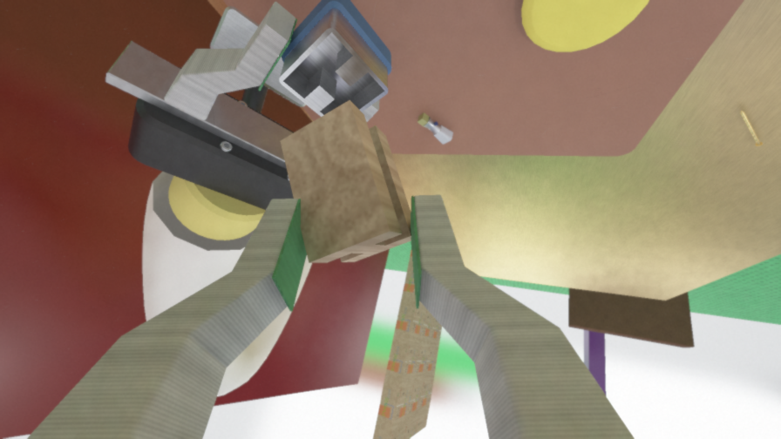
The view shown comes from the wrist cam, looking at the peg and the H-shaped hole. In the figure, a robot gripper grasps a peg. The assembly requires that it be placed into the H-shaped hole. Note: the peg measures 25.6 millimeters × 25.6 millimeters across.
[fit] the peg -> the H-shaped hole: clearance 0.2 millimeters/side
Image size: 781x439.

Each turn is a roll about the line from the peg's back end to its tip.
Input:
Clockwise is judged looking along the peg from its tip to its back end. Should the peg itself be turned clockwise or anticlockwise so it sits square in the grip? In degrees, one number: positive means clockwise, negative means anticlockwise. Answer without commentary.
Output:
-22
